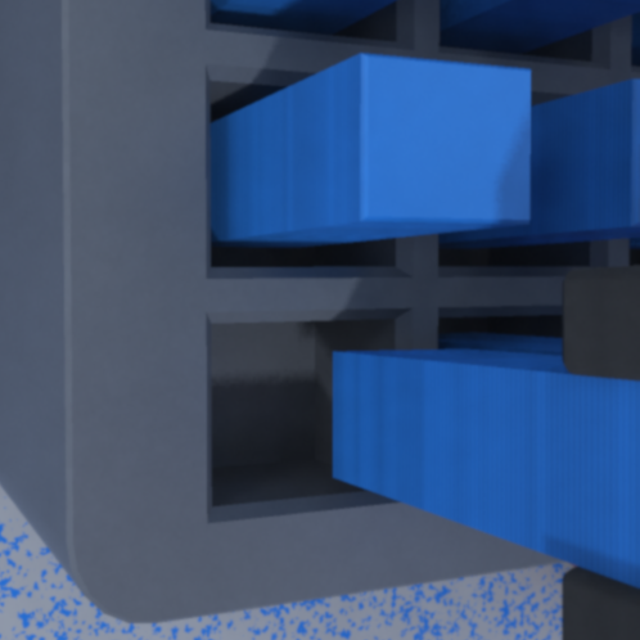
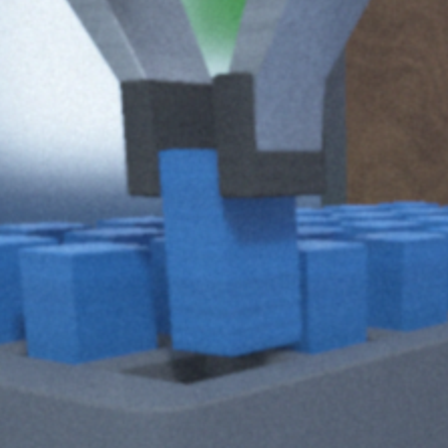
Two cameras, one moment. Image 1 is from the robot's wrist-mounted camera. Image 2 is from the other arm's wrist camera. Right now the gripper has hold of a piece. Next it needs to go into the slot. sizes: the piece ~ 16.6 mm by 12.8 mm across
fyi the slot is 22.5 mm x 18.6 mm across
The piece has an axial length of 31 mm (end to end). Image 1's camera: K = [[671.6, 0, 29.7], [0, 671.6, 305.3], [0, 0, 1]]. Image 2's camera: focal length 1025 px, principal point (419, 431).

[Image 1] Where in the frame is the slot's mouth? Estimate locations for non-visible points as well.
(314, 411)

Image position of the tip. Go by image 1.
(398, 410)

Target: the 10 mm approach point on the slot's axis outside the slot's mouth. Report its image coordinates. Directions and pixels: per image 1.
(388, 430)

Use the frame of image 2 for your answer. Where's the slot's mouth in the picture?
(197, 362)

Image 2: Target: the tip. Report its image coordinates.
(238, 346)

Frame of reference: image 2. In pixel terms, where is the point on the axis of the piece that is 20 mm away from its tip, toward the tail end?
(231, 221)

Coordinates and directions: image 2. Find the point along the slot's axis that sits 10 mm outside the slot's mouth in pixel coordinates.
(194, 298)

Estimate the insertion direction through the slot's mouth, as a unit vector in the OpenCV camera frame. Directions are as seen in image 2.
[-0.01, 0.97, 0.26]

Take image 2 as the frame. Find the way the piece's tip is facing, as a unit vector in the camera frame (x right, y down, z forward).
[0.01, 0.97, 0.25]

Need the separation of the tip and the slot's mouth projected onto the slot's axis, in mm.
1.3 mm

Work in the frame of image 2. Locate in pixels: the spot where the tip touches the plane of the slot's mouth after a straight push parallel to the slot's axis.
(239, 353)

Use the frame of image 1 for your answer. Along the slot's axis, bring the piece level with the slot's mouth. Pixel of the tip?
(388, 408)

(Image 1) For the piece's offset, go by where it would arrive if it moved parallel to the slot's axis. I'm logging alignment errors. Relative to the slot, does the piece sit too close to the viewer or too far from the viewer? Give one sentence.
It sits too far from the viewer.

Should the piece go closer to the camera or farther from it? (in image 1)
Closer

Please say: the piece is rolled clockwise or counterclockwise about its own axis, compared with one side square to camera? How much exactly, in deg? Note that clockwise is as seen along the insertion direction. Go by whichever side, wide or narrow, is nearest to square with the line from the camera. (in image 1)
Counterclockwise, 11.3°

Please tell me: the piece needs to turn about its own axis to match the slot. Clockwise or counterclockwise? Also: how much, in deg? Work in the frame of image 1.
Counterclockwise, 0.9°

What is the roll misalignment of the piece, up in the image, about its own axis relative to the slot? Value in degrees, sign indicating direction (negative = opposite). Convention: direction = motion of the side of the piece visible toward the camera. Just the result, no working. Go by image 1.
+0.9

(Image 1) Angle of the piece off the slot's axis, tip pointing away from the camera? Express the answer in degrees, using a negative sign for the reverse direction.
+0.7

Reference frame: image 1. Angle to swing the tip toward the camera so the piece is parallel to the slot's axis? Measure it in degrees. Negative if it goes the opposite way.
+0.7

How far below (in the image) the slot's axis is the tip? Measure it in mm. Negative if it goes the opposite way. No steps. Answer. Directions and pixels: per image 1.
-2.1

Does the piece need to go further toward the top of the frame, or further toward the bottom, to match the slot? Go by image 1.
Further toward the bottom

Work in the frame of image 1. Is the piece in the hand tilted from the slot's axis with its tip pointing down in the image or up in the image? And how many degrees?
Down, 1.1°

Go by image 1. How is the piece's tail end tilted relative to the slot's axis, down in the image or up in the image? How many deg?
Up, 1.1°

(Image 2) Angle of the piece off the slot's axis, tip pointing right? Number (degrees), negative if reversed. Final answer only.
+1.2

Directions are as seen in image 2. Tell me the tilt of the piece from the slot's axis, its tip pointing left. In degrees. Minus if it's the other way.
-1.2

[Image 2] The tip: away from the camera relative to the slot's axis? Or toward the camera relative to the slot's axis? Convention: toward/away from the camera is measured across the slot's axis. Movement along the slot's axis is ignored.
Away

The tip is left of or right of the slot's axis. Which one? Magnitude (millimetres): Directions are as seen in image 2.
Right, 6.7 mm

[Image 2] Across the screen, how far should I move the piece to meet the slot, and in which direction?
6.7 mm to the left
